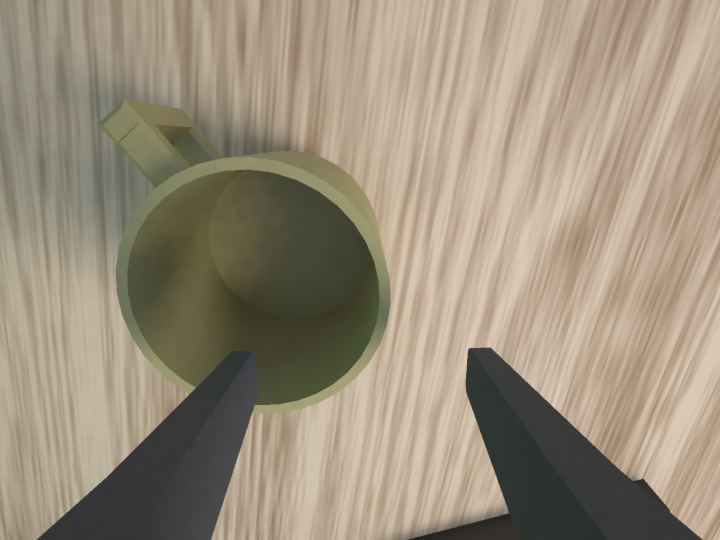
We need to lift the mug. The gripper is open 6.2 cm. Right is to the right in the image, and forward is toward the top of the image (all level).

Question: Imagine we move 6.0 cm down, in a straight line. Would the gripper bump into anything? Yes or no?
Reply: No

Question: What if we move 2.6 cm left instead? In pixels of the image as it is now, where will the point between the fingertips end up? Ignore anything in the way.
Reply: (273, 369)

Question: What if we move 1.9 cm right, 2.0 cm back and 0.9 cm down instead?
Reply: (419, 407)
